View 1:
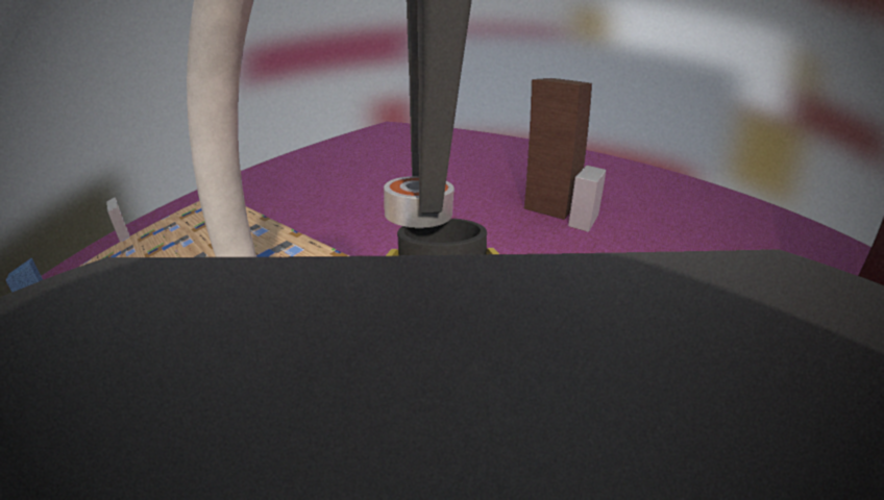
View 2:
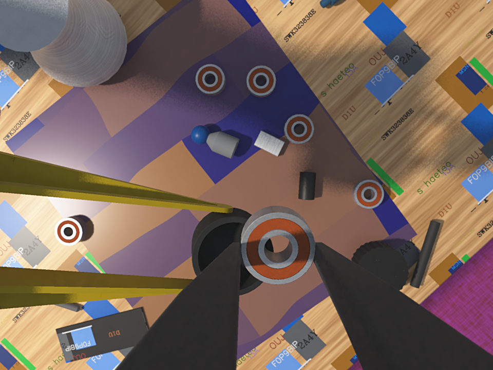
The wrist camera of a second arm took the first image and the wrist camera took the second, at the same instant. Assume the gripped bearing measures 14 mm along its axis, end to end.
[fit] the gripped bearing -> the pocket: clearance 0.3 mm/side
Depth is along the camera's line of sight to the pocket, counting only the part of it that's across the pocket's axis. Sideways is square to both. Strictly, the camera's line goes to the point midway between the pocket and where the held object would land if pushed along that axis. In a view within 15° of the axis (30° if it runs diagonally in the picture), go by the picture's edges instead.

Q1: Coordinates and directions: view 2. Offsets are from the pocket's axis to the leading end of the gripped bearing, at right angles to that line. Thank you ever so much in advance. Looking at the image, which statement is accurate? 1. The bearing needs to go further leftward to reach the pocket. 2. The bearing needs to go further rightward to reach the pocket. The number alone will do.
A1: 1
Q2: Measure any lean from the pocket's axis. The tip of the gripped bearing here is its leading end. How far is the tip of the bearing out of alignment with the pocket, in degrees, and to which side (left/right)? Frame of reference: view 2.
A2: 8 degrees, right
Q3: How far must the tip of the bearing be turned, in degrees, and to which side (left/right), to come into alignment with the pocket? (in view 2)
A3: 8 degrees, left
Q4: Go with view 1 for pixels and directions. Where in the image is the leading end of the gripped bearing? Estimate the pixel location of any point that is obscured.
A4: (418,213)
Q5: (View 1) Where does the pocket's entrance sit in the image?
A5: (442,229)
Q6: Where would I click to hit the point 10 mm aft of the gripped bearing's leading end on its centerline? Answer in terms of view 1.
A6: (418,193)
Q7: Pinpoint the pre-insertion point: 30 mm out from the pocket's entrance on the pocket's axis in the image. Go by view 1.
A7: (441,160)
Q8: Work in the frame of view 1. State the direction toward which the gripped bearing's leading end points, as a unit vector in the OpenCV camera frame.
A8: [-0.04, 0.88, 0.48]
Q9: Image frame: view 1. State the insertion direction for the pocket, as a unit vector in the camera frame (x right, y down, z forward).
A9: [0.01, 0.93, 0.36]
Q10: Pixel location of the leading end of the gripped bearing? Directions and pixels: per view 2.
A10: (275,239)
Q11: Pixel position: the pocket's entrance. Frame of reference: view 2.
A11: (233,257)
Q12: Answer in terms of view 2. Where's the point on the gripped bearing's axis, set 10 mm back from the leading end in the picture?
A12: (277,246)
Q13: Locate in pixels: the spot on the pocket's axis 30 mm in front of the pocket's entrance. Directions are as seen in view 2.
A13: (241,280)
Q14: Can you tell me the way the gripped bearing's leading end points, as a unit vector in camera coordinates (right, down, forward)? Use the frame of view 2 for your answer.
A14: [0.00, -0.16, 0.99]
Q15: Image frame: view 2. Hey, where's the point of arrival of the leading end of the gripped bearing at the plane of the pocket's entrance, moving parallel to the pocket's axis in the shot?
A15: (274,238)
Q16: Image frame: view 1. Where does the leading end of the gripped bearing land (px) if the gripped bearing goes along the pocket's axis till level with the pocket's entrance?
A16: (418,218)
